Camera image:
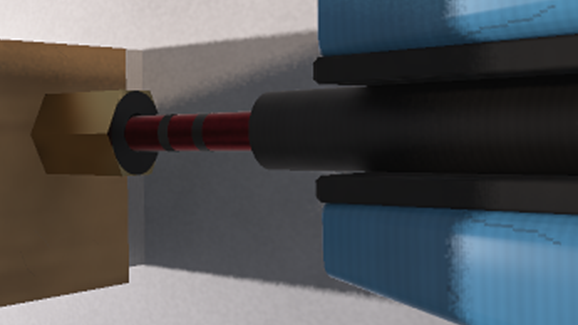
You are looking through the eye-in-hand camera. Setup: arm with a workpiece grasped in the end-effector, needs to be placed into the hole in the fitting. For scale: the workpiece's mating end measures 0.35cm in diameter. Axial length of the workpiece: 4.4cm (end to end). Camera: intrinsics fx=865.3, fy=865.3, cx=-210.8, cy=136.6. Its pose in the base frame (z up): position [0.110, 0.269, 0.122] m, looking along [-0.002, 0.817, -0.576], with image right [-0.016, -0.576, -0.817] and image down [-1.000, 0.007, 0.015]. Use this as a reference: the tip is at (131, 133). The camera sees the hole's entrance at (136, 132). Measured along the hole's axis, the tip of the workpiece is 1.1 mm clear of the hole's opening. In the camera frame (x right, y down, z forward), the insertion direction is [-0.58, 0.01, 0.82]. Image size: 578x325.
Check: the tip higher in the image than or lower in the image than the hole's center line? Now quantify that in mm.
lower, 0.1 mm

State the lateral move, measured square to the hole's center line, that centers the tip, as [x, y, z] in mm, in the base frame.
[0.1, 0.0, -2.5]

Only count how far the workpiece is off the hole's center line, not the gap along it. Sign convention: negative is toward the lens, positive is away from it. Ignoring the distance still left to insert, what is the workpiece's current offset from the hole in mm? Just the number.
-2.5

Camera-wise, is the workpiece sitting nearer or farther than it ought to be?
nearer

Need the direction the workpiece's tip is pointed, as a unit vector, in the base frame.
[-0.01, 1.00, -0.07]

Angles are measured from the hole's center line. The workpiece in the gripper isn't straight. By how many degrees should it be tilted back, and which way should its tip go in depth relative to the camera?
4°, tip toward the camera

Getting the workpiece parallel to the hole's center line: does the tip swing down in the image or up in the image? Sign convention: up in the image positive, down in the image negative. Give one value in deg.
0
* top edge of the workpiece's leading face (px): (131, 121)
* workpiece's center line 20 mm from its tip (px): (345, 129)
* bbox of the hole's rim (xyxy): [125, 113, 148, 152]
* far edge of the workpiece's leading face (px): (139, 133)
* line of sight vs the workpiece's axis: 53 degrees
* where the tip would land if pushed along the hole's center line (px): (122, 133)
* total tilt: 4 degrees
